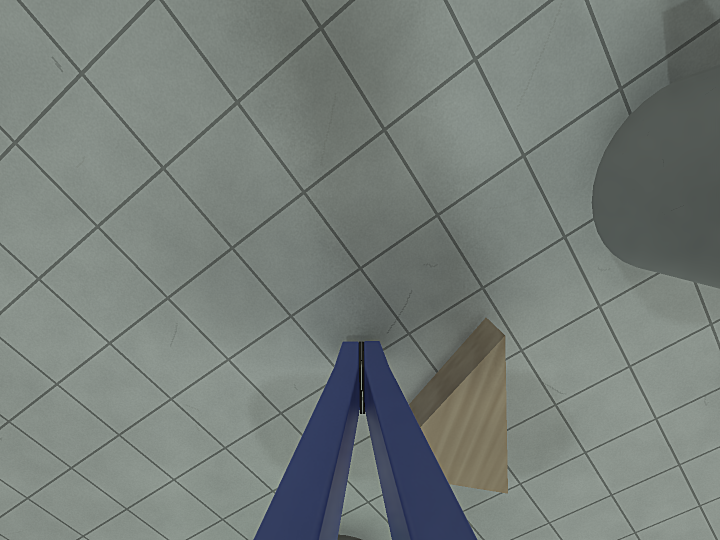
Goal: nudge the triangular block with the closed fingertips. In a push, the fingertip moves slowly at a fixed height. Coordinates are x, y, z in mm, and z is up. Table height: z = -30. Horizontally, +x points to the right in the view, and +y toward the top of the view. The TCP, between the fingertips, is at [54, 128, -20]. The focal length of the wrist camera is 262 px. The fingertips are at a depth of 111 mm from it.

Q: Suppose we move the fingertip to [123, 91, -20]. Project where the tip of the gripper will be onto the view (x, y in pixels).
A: [512, 430]

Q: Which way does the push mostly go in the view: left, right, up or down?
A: right

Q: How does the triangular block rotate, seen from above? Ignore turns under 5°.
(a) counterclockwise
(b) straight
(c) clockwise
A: c
